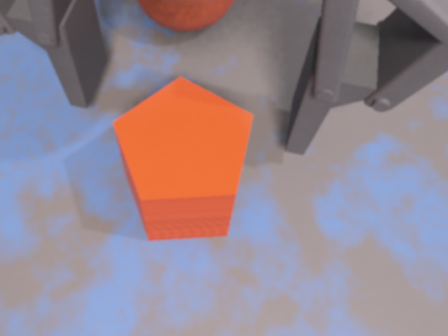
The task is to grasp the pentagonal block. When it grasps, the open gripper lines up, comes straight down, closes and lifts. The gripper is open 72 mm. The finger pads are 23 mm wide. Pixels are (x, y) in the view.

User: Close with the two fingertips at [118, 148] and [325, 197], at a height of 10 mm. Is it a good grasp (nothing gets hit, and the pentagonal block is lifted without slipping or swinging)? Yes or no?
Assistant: Yes
